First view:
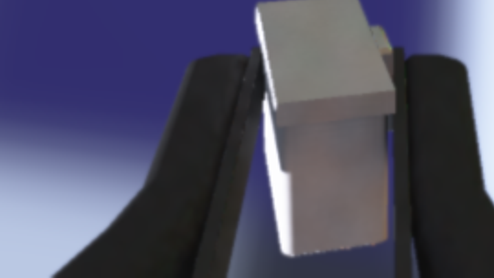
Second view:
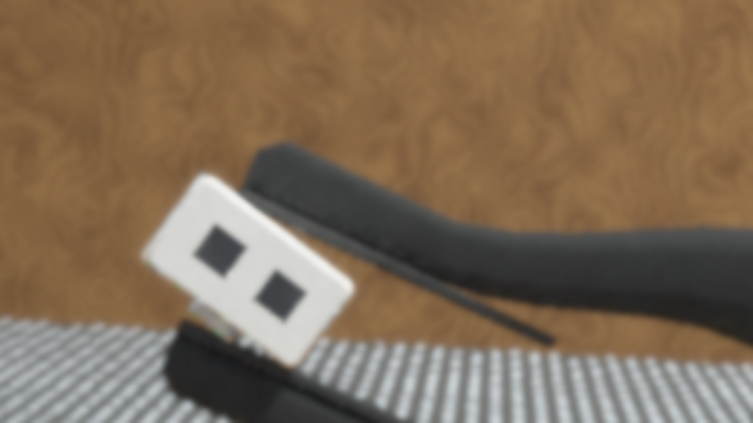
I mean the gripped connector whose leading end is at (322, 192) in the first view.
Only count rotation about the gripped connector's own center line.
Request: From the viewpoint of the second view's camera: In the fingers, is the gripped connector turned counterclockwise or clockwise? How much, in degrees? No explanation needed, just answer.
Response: Clockwise, 12 degrees
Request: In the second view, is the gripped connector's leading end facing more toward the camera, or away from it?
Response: Toward
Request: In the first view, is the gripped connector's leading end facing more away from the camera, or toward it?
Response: Away
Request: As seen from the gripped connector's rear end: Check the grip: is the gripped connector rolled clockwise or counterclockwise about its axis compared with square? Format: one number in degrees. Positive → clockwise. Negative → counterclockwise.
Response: -12
